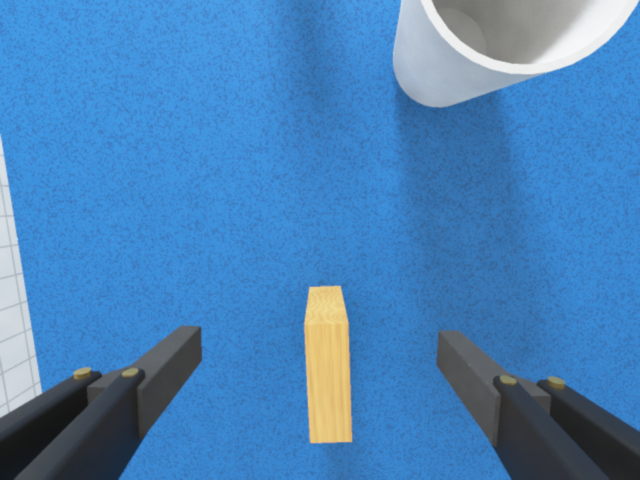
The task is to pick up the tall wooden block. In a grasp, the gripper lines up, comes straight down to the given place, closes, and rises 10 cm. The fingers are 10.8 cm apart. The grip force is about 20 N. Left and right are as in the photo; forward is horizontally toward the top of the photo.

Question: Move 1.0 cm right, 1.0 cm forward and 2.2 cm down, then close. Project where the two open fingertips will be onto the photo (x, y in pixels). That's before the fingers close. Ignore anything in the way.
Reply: (235, 307) and (443, 310)

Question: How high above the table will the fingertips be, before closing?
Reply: 3.5 cm

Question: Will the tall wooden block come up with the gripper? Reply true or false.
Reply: true

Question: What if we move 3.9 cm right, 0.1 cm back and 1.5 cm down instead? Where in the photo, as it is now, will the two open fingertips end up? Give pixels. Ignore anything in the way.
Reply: (290, 333) and (505, 337)

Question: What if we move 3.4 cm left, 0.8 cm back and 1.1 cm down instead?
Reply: (140, 349) and (359, 353)

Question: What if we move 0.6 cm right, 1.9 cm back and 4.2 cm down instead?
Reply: (237, 343) and (421, 347)
